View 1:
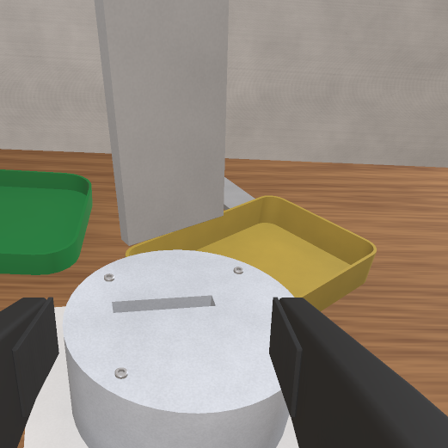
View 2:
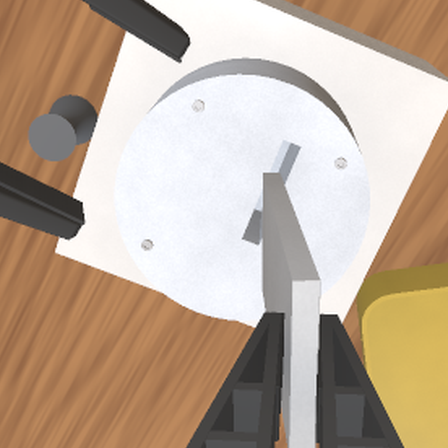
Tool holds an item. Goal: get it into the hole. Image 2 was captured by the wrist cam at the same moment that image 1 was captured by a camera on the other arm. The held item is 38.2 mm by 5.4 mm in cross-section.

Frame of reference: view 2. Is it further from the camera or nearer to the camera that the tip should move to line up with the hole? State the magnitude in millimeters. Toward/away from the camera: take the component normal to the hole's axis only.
nearer, 2.8 mm
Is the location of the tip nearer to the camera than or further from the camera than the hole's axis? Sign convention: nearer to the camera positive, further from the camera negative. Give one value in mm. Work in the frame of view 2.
-2.8
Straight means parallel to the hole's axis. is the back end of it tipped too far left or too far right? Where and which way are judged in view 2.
right
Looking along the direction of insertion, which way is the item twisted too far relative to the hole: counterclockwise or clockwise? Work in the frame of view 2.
counterclockwise
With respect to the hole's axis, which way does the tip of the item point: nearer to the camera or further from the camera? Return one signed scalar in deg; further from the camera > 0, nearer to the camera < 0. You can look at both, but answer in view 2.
4
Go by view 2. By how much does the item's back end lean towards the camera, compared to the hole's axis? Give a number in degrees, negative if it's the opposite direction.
4
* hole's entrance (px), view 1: [164, 303]
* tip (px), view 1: [174, 227]
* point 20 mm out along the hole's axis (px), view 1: [166, 260]
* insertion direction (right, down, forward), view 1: [-0.07, 0.78, 0.62]
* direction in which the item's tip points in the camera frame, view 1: [0.02, 0.80, 0.59]
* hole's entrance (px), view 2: [270, 194]
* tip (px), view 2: [270, 232]
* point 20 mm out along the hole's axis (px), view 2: [269, 211]
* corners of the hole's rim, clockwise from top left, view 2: [283, 139], [301, 146], [258, 245], [241, 238]
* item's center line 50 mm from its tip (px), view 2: [283, 285]
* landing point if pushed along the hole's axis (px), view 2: [272, 201]
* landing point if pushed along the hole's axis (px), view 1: [169, 301]
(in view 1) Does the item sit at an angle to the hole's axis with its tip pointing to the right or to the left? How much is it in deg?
right, 5°
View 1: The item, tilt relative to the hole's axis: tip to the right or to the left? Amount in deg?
right, 5°
